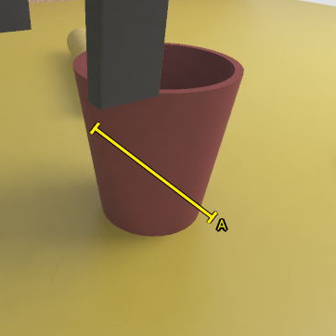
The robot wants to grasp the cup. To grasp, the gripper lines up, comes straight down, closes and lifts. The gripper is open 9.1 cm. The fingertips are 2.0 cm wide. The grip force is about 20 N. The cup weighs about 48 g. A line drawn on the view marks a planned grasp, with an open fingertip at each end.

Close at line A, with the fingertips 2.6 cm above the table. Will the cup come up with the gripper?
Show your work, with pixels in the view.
Open fingertips: (94, 128) and (212, 217)
Way in: clear.
The fingers overlap it by 4.7 cm from their tips.
Width at the pads: 6.4 cm
Once gripped, the pads press on it about 5° from head-on.
Weight: about 48 g
Center of mass: (153, 144), 0.7 cm horizontally from the middle of where it's gripped
The pads can hold that.
Answer: Yes
